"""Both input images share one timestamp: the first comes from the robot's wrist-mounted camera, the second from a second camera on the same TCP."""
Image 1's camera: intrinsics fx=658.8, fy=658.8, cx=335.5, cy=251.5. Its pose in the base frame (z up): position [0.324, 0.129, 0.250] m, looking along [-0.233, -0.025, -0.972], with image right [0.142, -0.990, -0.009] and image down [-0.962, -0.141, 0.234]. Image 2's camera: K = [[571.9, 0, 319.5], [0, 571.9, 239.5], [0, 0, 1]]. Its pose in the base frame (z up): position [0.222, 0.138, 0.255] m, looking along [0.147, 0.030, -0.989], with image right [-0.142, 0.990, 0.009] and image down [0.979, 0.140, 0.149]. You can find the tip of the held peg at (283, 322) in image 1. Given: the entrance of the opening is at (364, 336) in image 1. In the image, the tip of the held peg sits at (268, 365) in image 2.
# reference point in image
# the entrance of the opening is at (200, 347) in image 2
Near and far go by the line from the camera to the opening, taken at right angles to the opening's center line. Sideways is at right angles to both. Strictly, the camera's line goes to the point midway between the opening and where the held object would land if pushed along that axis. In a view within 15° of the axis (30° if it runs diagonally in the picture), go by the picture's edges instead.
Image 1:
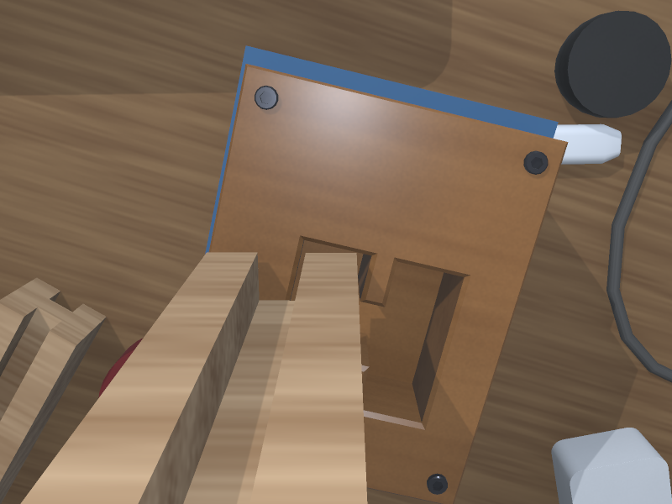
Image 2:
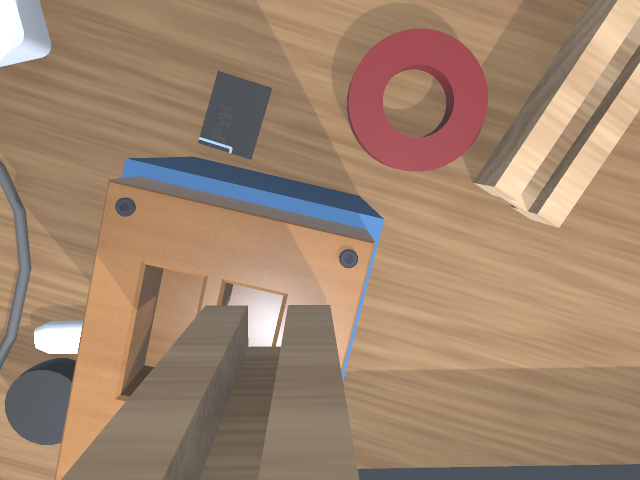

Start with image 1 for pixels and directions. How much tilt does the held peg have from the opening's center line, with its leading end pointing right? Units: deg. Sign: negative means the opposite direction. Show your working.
Leading end at (283, 322)
50 mm back along its center line: (249, 458)
If it were straight, that would be at (252, 443)
The difference has a component of 2.1 px left
At about 7.16 px/mm, that's 2.1 / 7.16 = 0.3 mm
Its back end leans asin(0.3 / 50) = 0° that way
Answer: 0
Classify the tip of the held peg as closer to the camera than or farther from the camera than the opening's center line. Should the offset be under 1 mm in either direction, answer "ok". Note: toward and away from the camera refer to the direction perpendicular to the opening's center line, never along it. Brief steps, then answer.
Image 1: leading end at (283, 322), opening at (364, 336)
Image 2: leading end at (268, 365), opening at (200, 347)
Let g be the gap along the axis, d the offset away from image 1's camera, and s the offset to the right in image 1
s ≈ -17.8 mm
In image 1 it looks -4.4 mm out along the axis: 0.36 g + 0.92 d + 0.16 s = -4.4
In image 2 it looks -4.1 mm out along the axis: 0.38 g - 0.83 d + 0.42 s = -4.1
Solving: g = 2.8 mm, d = -2.8 mm
Answer: Closer
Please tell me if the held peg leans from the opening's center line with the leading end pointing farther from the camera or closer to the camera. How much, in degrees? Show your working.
Leading end at (283, 322)
50 mm back along its center line: (249, 458)
If it were straight, that would be at (252, 443)
The difference has a component of 14.8 px farther from the camera
At about 6.44 px/mm, that's 14.8 / 6.44 = 2.3 mm
Its back end leans asin(2.3 / 50) = 3° that way, so its leading end points closer to the camera
Answer: Closer, 3°
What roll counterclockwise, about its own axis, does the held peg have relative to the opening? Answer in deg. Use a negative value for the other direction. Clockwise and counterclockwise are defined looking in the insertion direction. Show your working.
Across its leading end, its midline runs from (210, 322) to (356, 322)
Matched to the opening, that would run from (211, 306) to (354, 338)
So it's rolled about 13° counterclockwise
Answer: 13
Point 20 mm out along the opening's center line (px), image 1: (368, 374)
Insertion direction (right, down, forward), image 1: [0.01, -0.23, 0.97]
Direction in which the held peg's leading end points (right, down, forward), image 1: [0.02, -0.28, 0.96]
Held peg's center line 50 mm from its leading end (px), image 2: (246, 464)
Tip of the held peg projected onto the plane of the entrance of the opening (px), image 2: (269, 362)
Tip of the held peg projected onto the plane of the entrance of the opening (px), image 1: (284, 318)
